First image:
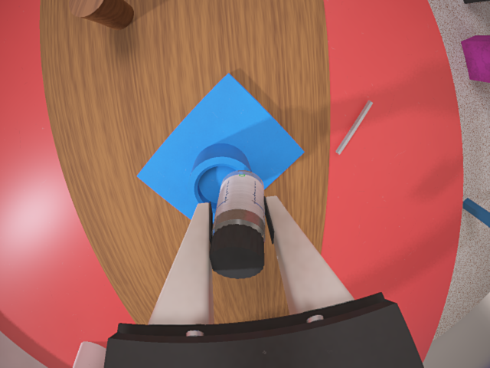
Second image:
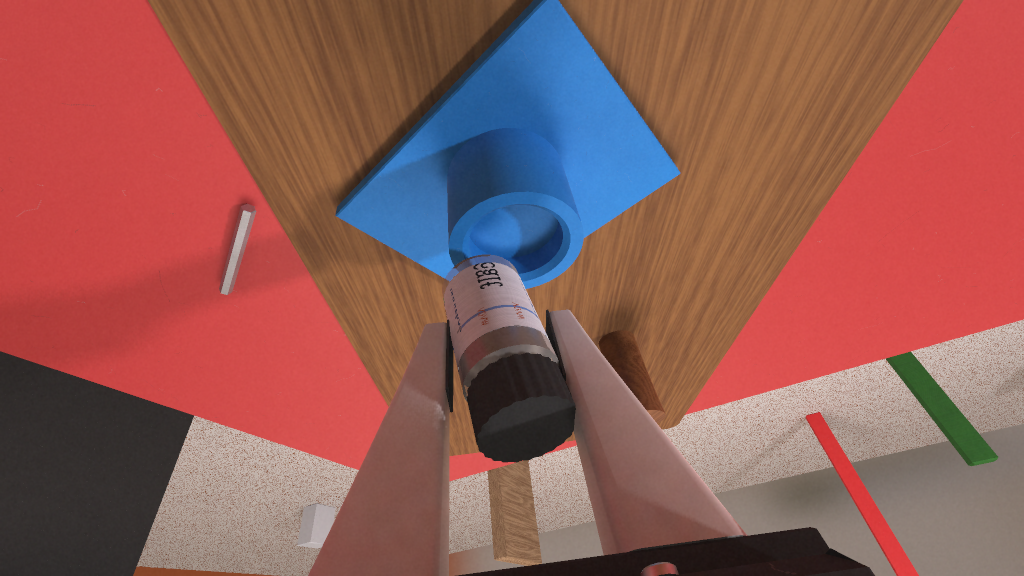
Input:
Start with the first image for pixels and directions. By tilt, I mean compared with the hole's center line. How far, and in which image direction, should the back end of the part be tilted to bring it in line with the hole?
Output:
9° to the right
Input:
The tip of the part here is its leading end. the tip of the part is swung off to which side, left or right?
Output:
right
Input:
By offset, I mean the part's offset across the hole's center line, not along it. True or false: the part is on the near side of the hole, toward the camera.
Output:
True
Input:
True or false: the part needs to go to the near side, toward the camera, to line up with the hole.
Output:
False
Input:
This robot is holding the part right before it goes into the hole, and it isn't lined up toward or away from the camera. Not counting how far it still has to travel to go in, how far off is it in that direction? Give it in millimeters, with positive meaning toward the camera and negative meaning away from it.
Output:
+5.4 mm
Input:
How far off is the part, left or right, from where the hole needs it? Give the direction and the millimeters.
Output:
12.6 mm right
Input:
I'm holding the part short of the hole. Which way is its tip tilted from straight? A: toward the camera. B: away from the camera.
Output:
A
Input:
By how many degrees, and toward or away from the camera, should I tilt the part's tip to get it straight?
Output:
12 degrees, away from the camera.
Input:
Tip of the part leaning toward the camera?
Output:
Yes
